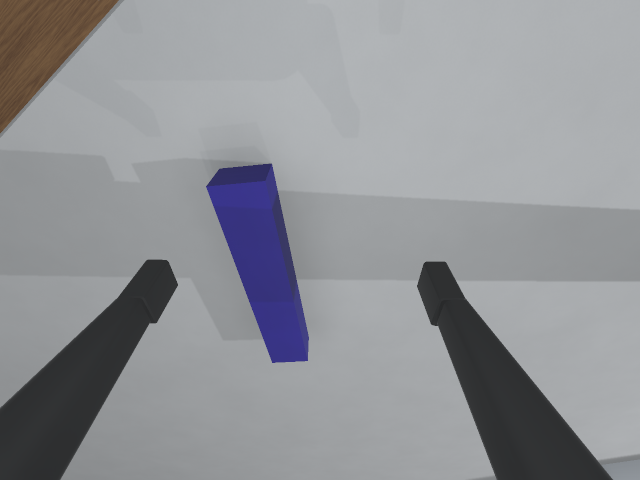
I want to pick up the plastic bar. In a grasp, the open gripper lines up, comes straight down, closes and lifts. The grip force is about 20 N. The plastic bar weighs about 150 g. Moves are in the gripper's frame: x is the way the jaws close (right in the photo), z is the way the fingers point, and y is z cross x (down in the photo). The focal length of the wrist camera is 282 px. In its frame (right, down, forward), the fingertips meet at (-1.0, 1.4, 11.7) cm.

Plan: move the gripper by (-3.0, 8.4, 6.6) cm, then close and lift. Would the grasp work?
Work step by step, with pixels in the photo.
Open fingertips: (204, 293) and (334, 294)
Their height above the table: 2.0 cm
Way in: clear.
The fingers overlap it by 0.6 cm from their tips.
Width at the pads: 3.5 cm
Once gripped, the pads press on it about 5° from head-on.
Weight: about 150 g
Center of mass: (272, 283), 0.5 cm horizontally from the middle of where it's gripped
The pads can hold that.
Answer: Yes

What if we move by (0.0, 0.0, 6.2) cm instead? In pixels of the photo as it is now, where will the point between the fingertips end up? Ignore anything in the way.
(304, 201)

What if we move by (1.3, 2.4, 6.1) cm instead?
(326, 234)

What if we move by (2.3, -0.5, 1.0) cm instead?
(351, 249)

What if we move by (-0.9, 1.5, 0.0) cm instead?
(277, 298)

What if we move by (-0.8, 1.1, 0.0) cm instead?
(278, 291)

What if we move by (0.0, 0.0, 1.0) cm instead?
(298, 258)

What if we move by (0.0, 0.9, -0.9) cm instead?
(296, 306)
